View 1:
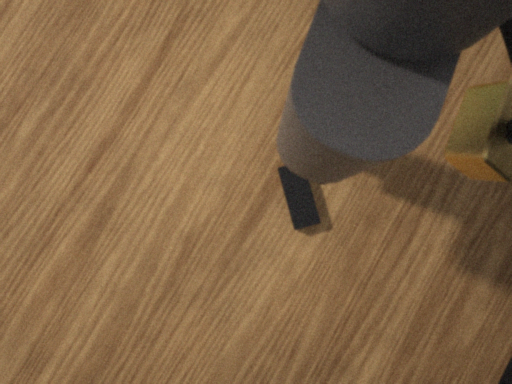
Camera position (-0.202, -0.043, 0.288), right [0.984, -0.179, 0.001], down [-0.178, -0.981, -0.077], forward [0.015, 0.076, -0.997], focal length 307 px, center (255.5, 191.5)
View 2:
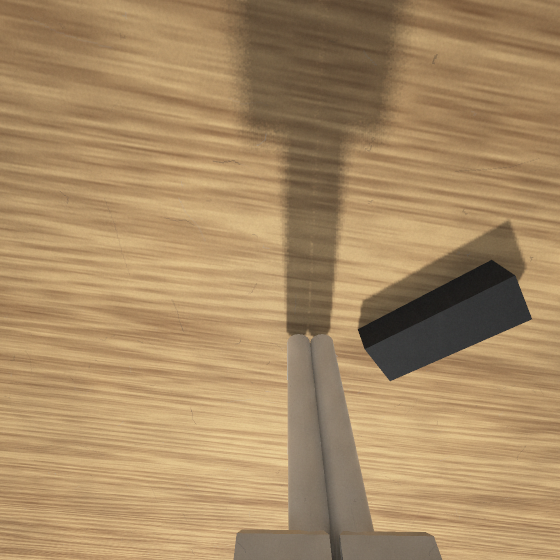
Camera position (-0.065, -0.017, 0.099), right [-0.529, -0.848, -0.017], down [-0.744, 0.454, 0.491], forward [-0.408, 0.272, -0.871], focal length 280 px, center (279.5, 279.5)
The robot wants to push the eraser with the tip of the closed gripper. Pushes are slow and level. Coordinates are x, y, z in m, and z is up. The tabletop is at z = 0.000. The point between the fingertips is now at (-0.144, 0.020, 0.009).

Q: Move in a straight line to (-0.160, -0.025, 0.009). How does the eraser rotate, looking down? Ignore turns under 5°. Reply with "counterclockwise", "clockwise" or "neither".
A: neither
